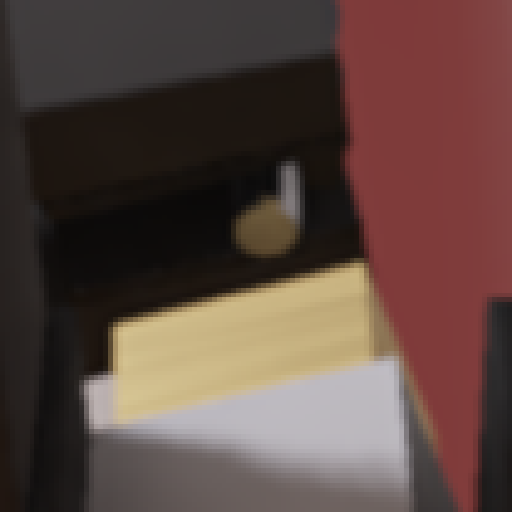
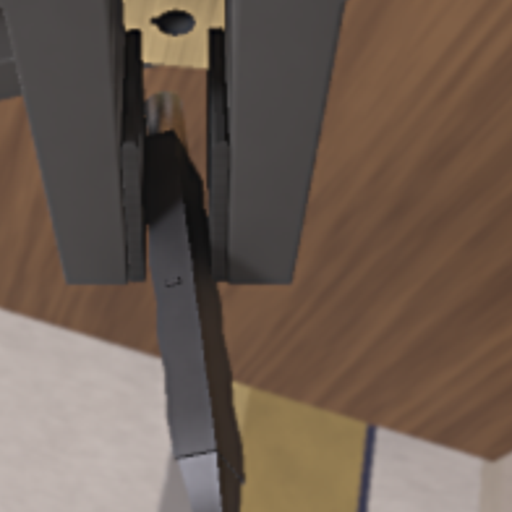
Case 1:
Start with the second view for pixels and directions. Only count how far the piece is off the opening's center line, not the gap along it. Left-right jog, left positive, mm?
-1.3 mm
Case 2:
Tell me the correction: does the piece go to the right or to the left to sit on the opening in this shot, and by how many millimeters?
To the right, 1.3 millimeters
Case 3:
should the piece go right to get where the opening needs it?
yes
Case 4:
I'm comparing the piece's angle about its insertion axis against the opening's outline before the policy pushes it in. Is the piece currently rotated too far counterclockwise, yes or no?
Yes.
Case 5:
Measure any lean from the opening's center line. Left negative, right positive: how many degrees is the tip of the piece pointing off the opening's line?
-6°
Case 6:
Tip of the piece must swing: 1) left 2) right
2
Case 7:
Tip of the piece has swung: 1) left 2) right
1
